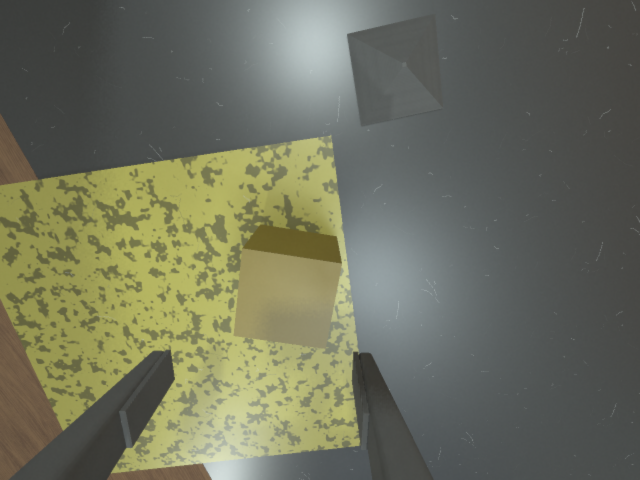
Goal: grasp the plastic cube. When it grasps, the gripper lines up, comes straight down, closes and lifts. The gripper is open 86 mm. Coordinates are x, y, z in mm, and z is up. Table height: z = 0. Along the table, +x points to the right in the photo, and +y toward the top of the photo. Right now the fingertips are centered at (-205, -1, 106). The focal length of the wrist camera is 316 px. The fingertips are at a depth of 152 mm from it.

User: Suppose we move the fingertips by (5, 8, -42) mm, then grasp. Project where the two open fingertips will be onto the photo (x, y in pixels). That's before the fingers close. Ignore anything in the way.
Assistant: (210, 306) and (353, 308)

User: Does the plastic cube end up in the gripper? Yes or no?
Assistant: No
